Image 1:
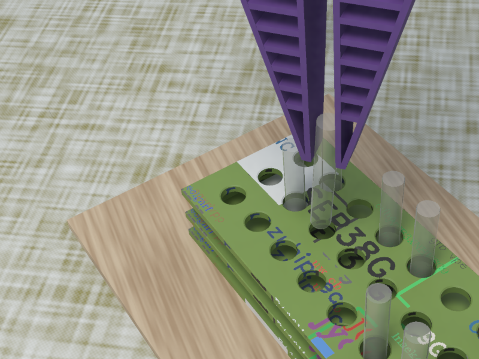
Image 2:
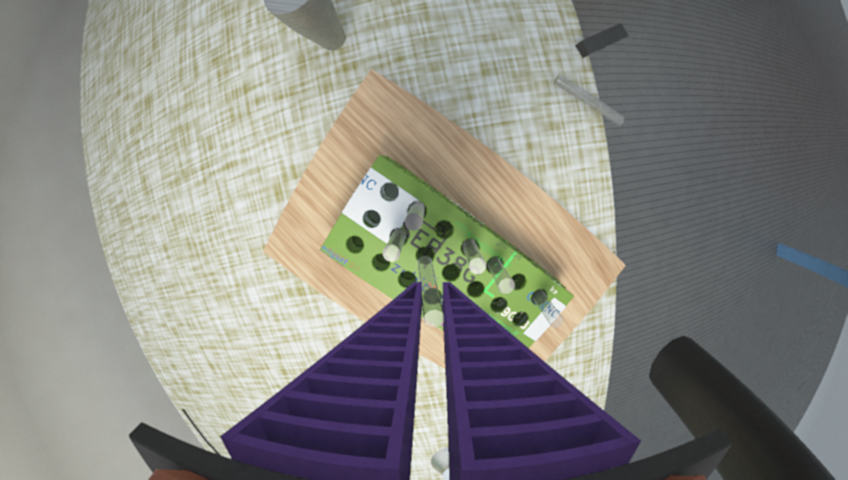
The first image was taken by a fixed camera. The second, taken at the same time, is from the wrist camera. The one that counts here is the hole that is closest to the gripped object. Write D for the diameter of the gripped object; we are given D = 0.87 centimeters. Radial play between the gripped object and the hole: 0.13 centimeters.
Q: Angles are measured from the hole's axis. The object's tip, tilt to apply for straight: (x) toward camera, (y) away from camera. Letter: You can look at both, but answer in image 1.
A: x

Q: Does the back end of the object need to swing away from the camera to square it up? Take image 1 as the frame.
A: Yes

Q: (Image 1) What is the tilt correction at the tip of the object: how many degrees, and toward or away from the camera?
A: 6.3° toward the camera

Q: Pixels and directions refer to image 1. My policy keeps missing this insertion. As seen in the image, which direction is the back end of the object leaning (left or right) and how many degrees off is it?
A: Right, 3.2 degrees

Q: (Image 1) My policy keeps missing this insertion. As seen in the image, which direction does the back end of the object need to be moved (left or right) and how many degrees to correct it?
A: Left, 3.2 degrees

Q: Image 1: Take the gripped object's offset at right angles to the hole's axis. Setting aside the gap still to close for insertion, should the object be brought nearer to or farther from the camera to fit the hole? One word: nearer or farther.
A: farther

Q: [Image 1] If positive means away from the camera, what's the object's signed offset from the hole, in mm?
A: -1.9 mm

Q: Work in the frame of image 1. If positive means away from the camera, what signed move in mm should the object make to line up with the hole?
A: +1.9 mm

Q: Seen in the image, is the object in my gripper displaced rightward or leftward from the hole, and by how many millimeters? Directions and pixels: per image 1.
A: Leftward, 0.7 mm

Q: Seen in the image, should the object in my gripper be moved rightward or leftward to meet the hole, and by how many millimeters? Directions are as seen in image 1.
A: Rightward, 0.7 mm
